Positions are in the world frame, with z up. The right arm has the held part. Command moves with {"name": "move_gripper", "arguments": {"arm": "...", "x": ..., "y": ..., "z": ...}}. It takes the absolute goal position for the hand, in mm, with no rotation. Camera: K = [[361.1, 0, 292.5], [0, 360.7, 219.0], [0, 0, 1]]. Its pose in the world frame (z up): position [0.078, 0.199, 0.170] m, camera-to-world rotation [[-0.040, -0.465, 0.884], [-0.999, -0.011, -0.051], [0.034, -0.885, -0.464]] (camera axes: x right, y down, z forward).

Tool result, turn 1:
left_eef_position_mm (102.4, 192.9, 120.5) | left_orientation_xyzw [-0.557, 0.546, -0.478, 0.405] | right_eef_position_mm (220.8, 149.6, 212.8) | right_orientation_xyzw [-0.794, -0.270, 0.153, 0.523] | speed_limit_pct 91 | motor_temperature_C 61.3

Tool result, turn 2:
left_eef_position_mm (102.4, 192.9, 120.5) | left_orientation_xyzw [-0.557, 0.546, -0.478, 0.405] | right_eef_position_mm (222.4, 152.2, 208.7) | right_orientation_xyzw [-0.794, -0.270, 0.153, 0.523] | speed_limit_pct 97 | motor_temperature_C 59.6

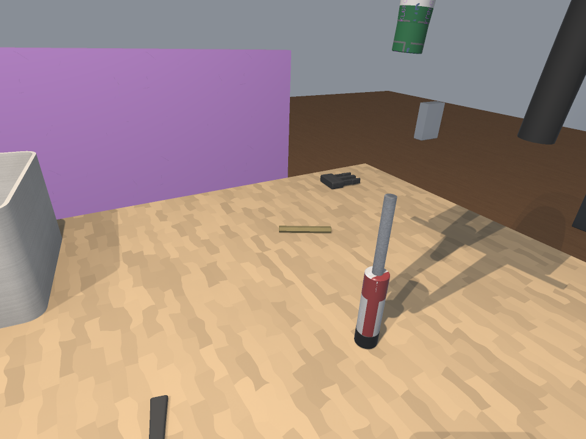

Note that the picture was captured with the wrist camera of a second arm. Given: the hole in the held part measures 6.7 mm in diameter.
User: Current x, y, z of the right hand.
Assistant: (222.4, 152.2, 208.7)
